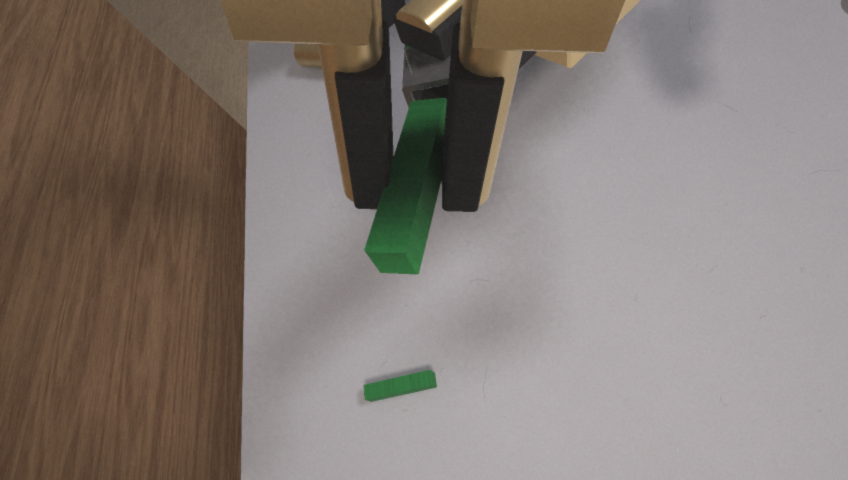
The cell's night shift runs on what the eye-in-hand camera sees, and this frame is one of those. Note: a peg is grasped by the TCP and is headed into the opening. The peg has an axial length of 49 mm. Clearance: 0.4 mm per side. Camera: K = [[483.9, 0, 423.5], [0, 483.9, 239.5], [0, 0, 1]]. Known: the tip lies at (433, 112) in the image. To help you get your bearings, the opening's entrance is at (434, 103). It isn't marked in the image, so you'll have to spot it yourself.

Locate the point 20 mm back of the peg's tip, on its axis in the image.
(418, 166)

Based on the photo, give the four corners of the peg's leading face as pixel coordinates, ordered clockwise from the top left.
(411, 100), (446, 97), (454, 124), (421, 126)

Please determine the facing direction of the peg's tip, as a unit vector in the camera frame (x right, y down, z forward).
[0.20, -0.84, 0.51]

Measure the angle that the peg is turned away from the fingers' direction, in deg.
91.6

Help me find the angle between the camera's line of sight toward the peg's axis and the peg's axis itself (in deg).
45.0

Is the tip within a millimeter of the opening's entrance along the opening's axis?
no

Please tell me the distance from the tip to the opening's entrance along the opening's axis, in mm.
5.7

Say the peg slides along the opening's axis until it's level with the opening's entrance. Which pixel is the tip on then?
(433, 98)

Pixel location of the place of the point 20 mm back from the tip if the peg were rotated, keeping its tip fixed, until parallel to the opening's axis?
(433, 167)

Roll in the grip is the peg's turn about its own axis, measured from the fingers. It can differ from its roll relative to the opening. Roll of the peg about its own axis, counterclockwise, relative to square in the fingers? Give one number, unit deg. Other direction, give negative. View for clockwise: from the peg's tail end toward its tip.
18.5

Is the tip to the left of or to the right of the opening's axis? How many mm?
0.4 mm left

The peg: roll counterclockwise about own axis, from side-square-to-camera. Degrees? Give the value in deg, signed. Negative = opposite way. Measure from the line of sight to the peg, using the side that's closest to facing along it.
27.3

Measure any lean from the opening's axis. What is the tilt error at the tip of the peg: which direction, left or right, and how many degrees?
Right, 11.1°

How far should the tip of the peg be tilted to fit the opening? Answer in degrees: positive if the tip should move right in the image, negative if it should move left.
-11.1°

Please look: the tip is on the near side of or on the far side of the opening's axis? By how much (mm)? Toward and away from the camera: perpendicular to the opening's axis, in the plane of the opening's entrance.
1.8 mm to the near side

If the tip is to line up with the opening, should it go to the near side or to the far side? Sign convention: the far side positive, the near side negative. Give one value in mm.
1.8

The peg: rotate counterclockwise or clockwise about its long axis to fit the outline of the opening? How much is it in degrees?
2.2 degrees clockwise

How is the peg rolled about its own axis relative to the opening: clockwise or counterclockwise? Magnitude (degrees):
2.2 degrees counterclockwise

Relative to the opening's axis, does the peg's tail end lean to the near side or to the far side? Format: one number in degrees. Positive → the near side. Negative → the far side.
-0.9
